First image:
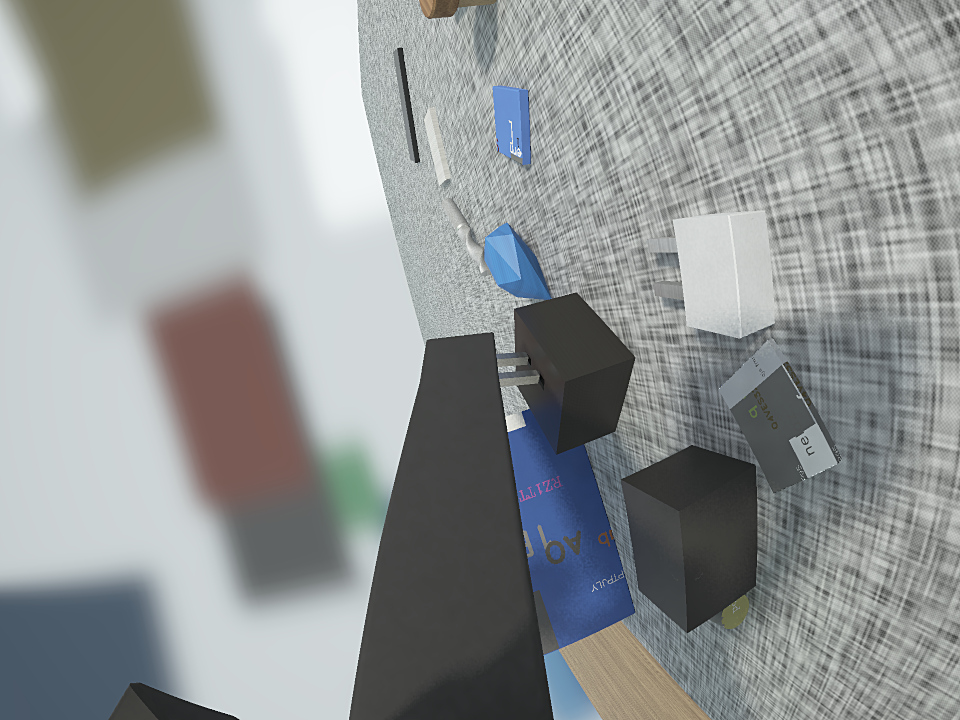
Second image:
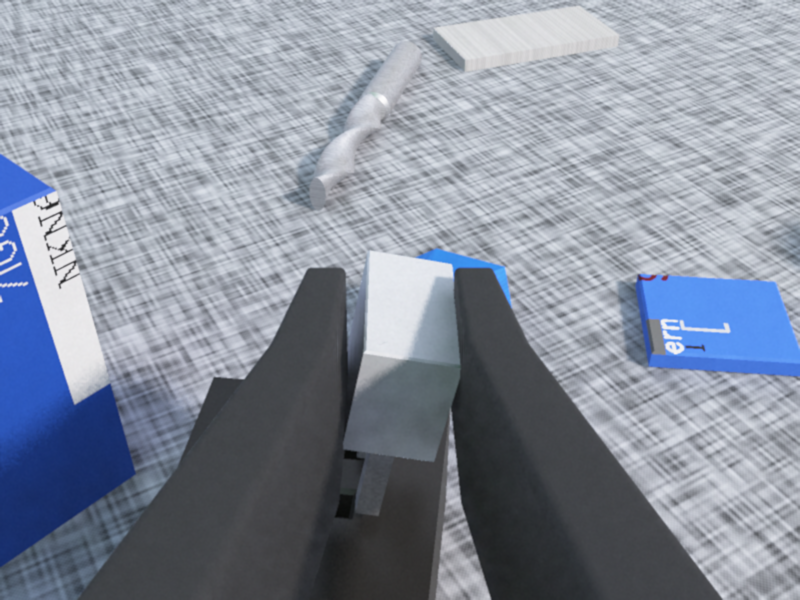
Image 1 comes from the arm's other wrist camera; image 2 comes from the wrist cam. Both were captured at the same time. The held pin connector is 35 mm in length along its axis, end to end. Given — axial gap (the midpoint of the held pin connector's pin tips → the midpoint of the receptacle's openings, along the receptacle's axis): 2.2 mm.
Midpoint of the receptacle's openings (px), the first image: (534, 369)
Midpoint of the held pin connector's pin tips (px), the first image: (531, 367)
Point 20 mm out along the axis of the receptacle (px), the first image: (485, 385)
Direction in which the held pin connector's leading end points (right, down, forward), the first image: [0.97, -0.07, 0.25]
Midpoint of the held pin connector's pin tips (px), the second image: (367, 477)
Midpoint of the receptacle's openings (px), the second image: (343, 473)
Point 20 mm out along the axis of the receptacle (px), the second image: (337, 386)
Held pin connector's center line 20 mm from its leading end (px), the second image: (391, 382)
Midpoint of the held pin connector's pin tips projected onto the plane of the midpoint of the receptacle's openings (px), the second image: (368, 486)
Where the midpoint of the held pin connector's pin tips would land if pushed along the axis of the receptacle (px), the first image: (536, 365)
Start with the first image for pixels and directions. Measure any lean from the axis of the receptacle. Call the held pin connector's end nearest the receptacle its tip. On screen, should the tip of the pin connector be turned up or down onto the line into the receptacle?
up
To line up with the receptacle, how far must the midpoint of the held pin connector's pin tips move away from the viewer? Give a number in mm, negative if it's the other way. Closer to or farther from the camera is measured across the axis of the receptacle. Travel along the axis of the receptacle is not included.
4.8
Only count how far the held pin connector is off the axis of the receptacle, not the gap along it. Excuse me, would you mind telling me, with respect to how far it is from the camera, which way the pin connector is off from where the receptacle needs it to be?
Too near the camera
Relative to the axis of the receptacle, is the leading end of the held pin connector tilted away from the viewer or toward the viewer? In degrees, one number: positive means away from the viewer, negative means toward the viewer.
4
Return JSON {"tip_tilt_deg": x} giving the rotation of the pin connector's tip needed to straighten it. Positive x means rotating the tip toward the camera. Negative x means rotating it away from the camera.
{"tip_tilt_deg": 4}
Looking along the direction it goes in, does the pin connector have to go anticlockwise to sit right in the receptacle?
No
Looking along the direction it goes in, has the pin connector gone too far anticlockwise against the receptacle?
Yes
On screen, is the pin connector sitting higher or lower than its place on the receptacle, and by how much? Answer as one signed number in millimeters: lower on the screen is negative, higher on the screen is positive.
+1.3 mm
